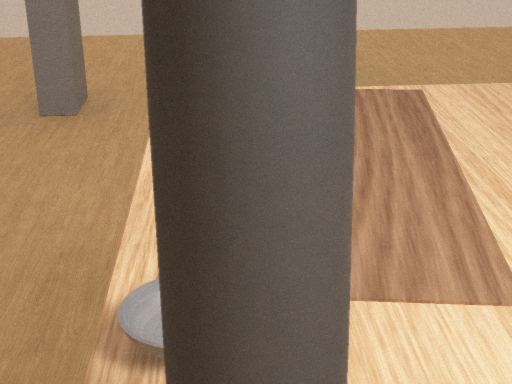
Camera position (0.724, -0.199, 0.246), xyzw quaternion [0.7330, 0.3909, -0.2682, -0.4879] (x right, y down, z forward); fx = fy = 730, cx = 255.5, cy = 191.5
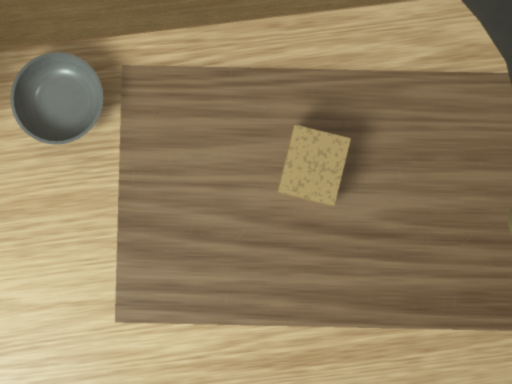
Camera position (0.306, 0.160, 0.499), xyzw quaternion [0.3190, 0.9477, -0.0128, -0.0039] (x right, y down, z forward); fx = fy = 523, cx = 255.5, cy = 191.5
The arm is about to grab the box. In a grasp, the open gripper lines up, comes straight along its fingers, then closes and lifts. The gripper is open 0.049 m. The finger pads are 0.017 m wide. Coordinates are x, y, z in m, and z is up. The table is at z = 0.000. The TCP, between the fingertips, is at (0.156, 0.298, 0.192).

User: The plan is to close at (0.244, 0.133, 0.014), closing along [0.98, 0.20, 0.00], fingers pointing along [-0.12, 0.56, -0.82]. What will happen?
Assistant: It slips out as the fingers close.
